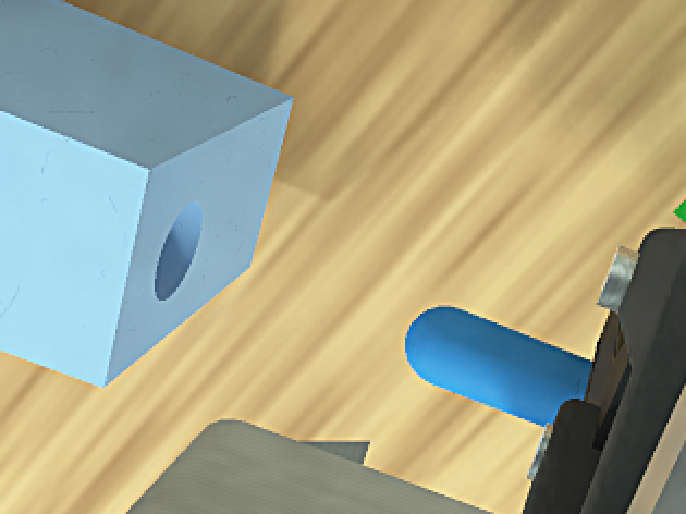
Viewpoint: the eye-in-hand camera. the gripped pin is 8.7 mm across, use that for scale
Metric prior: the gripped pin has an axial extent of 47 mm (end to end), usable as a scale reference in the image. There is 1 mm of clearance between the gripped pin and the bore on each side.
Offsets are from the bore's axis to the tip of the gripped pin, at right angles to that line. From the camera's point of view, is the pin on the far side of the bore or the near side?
The far side

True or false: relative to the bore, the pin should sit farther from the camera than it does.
False

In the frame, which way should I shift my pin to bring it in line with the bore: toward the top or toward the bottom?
bottom

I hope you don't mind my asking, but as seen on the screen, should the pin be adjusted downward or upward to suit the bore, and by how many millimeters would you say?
Downward, 0.8 mm

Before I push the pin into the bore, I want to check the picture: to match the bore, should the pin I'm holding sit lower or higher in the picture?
lower
